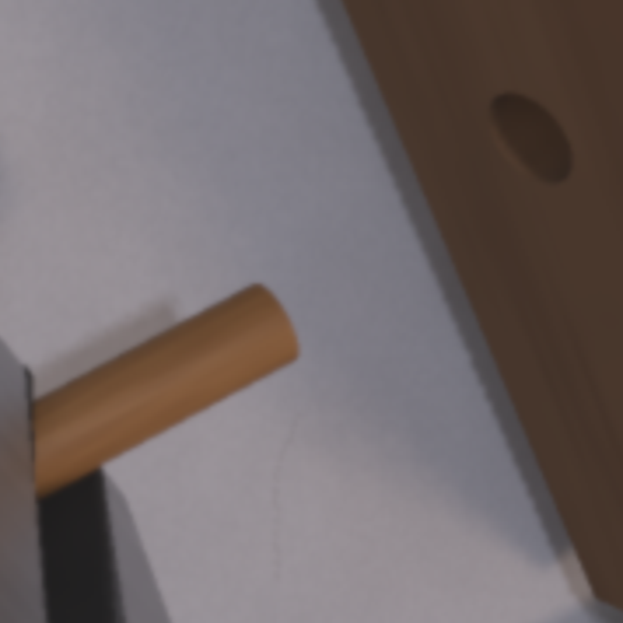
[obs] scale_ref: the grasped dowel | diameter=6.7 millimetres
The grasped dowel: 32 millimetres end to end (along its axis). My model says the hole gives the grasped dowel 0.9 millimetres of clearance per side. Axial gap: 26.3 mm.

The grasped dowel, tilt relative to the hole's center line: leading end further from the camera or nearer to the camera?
Nearer
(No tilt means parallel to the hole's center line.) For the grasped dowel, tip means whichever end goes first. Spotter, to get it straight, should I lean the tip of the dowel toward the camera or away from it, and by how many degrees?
Away from the camera, 3°
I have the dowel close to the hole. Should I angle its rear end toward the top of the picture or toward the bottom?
Bottom
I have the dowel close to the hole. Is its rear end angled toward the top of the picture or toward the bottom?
Top
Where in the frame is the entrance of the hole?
(529, 139)
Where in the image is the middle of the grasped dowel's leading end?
(274, 322)
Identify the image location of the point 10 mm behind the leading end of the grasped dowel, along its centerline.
(159, 383)
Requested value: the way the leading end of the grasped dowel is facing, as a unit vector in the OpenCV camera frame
[0.88, -0.47, 0.12]
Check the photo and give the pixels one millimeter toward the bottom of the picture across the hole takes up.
12.7
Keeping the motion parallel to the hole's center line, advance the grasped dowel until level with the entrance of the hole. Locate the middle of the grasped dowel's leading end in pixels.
(523, 124)
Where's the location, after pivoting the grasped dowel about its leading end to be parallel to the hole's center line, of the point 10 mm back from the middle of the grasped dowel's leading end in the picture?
(173, 401)
